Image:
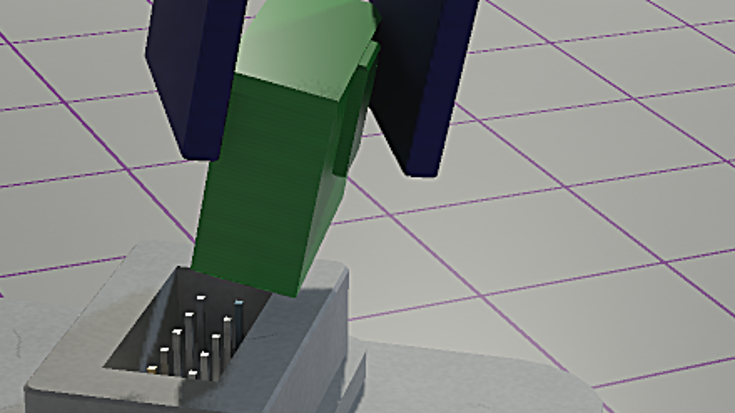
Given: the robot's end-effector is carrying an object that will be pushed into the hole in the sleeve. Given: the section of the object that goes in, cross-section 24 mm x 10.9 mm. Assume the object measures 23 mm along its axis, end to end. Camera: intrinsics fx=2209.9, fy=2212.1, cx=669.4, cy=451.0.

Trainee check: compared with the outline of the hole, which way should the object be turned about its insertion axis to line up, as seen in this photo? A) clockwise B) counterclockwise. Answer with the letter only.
A

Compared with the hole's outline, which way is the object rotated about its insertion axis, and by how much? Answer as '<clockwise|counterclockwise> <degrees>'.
counterclockwise 2

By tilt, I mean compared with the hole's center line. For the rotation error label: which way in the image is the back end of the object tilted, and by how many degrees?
Right, 10°

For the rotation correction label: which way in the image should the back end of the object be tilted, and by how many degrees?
Left, 10°

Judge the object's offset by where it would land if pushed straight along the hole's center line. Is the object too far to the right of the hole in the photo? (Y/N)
Y

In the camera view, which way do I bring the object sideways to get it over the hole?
To the left

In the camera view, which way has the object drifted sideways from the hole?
To the right

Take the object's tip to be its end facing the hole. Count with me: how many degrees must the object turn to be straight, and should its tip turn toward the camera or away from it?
5 degrees, toward the camera.

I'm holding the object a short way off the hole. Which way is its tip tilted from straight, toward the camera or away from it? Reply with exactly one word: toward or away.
away

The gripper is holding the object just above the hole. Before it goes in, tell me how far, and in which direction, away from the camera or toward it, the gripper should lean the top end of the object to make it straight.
5 degrees, away from the camera

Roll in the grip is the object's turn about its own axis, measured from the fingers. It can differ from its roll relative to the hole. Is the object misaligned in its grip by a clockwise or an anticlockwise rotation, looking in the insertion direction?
Clockwise

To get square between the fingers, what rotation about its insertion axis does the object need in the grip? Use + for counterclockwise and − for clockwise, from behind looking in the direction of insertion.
25°

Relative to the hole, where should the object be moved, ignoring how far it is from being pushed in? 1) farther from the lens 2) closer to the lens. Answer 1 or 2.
2

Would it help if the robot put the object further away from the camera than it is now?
No
